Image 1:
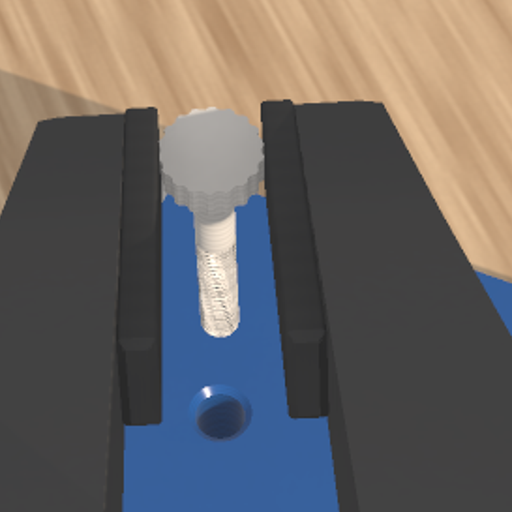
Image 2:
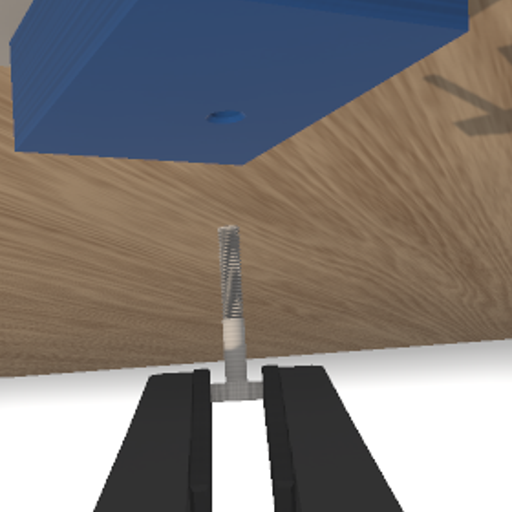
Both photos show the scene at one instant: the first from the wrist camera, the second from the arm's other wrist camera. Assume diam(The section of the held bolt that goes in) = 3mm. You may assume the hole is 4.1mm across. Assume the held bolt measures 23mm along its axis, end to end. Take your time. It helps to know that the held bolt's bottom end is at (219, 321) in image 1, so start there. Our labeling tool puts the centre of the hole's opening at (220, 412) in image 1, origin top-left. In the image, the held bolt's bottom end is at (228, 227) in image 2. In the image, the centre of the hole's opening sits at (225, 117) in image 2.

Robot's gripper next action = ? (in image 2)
It's lined up and straight, so push it straight in.

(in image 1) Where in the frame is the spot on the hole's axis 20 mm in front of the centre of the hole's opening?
(213, 290)

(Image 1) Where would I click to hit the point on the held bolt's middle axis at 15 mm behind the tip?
(214, 216)

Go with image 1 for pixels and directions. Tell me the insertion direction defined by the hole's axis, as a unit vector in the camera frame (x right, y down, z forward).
[0.09, 0.56, 0.83]

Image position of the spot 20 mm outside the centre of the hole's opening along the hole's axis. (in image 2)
(233, 266)

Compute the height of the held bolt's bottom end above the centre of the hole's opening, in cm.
1.47

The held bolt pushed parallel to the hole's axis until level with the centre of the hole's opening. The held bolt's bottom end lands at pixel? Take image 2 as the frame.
(222, 118)

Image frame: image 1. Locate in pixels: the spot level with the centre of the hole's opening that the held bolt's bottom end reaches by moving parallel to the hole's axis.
(224, 408)
